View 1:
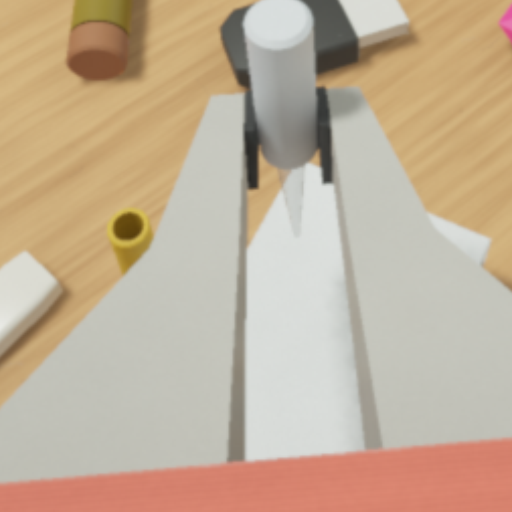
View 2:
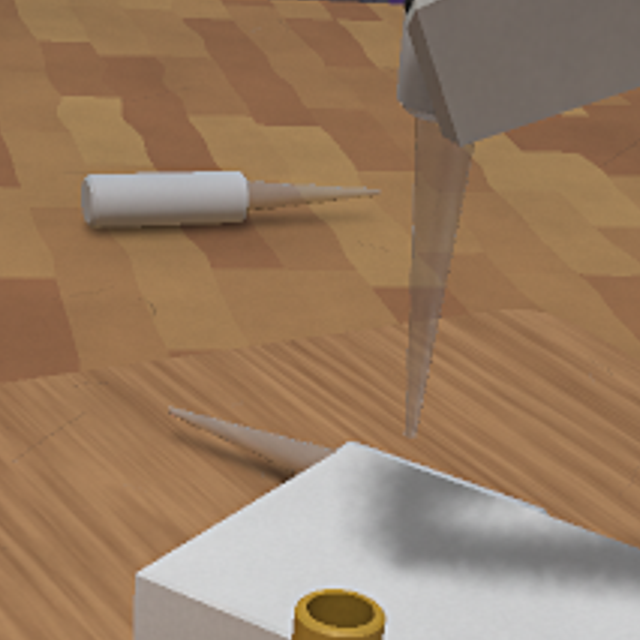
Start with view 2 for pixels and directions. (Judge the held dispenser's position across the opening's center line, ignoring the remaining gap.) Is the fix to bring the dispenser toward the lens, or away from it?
Toward the lens, 39 mm.
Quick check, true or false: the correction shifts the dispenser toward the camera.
True
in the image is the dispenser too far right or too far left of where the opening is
too far right
